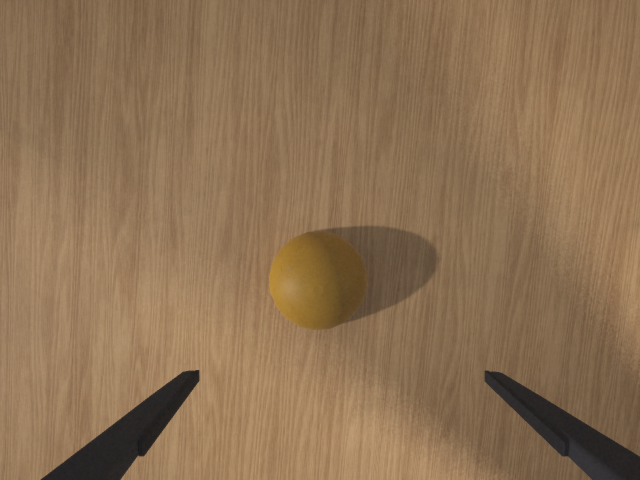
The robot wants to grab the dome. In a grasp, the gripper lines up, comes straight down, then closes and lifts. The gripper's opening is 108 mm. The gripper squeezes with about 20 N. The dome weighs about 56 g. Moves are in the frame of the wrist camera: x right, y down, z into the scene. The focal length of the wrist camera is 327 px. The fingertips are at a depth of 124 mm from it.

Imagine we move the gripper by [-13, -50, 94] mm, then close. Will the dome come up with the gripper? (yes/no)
no

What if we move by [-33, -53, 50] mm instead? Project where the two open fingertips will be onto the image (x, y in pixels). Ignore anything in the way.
[171, 236] and [374, 237]
